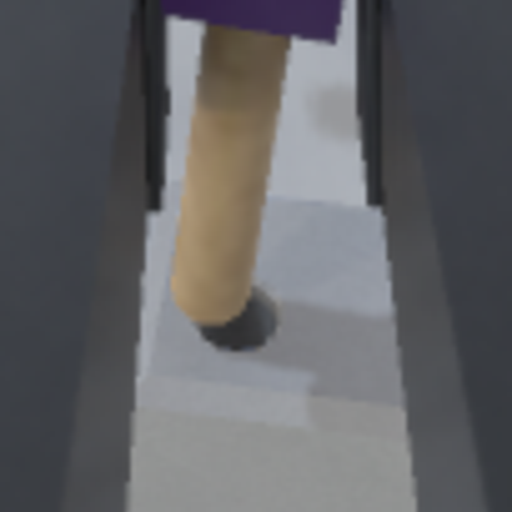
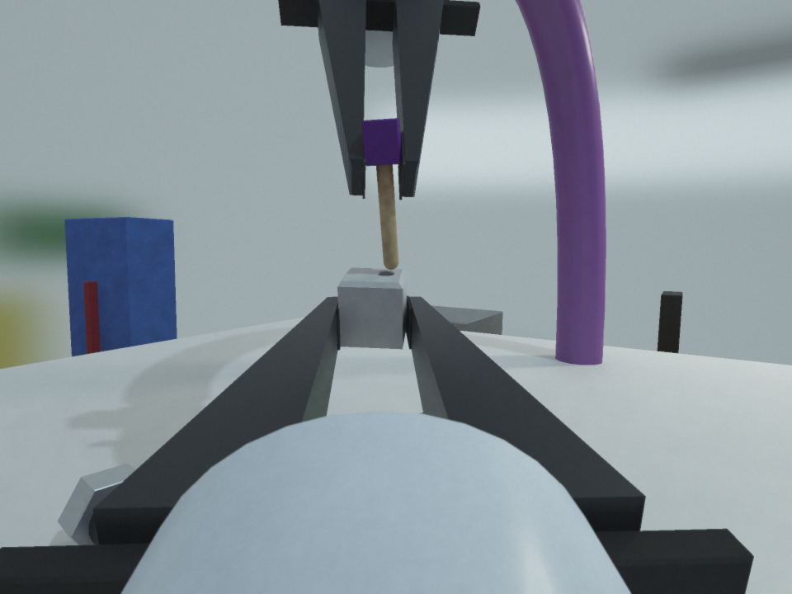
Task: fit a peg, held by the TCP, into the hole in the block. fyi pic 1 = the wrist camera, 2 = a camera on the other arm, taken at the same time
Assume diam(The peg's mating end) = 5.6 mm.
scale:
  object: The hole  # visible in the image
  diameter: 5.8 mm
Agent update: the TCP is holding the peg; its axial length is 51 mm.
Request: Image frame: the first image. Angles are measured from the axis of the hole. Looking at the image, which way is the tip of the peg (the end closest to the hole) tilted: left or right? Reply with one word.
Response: left
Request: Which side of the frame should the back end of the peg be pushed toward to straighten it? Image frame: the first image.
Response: Left
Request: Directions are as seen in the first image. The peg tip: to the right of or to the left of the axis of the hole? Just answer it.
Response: left
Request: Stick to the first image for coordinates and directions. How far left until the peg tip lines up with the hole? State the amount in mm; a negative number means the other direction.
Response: -2.1
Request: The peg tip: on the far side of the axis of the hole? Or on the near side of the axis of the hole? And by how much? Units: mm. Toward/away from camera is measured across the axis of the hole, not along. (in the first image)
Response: near side, 0.5 mm
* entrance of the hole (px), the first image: [238, 312]
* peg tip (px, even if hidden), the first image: [208, 306]
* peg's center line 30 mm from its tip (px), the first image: [246, 36]
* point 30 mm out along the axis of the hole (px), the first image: [249, 42]
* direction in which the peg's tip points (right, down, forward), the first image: [-0.12, 0.68, 0.73]
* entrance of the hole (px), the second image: [385, 273]
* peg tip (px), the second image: [391, 269]
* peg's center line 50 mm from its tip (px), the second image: [381, 121]
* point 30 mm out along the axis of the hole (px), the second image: [385, 188]
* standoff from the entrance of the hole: 1.4 mm
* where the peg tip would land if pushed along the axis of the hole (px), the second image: [391, 272]
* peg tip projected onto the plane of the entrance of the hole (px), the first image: [207, 317]
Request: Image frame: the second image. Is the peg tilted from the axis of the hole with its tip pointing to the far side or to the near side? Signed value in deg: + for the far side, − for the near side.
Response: -0.1
